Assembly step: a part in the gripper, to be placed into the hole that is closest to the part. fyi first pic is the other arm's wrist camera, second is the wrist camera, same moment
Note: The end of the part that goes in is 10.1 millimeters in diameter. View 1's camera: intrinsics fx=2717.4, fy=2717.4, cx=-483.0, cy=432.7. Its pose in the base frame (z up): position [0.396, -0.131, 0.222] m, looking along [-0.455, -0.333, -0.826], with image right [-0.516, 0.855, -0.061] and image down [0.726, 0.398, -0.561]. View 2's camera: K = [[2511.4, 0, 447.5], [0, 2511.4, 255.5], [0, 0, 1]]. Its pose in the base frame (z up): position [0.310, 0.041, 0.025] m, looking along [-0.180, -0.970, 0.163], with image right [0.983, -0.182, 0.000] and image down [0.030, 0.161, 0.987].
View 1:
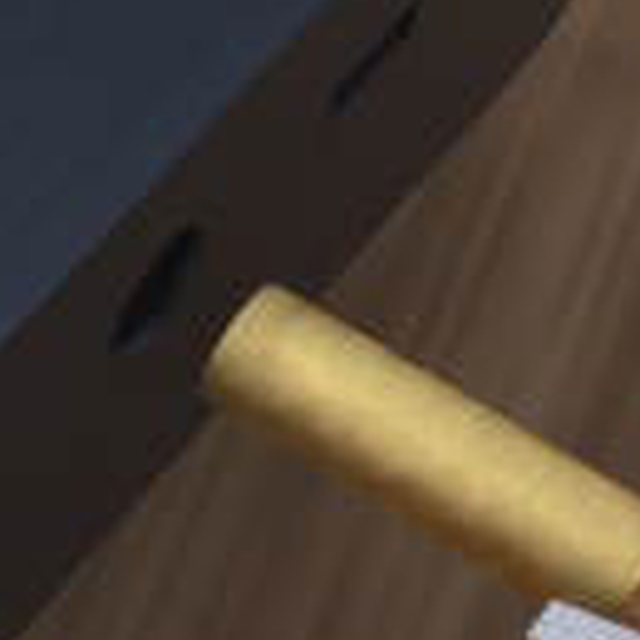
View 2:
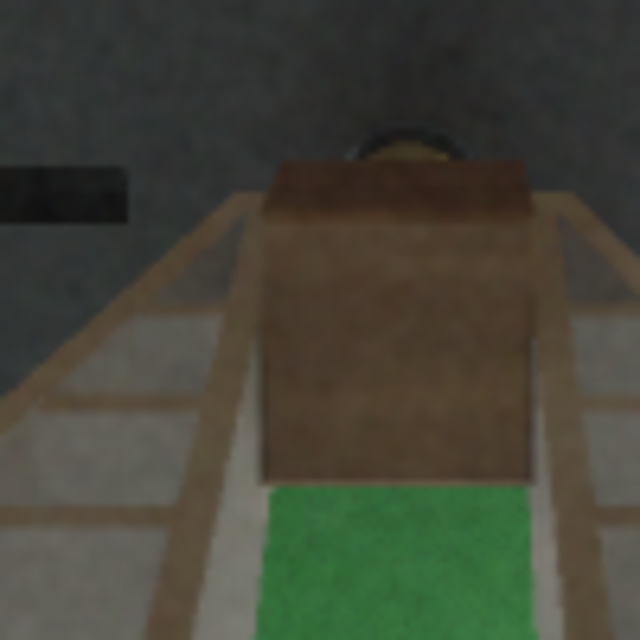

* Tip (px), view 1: [238, 341]
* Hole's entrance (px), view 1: [158, 293]
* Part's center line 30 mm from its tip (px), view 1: [601, 559]
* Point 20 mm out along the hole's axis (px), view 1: [388, 430]
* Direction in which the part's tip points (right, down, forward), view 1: [-0.74, -0.53, 0.41]
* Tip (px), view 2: [408, 206]
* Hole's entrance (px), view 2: [410, 194]
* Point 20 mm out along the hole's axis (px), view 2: [406, 231]
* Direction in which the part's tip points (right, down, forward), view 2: [0.00, -0.16, 0.99]
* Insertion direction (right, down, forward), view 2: [0.00, -0.16, 0.99]
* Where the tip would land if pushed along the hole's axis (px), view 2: [409, 193]
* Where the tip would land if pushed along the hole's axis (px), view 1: [158, 293]

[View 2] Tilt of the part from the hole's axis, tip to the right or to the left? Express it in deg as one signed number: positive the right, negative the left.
0

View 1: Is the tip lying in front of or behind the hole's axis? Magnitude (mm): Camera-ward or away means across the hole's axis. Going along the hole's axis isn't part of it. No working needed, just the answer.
Behind, 0.1 mm
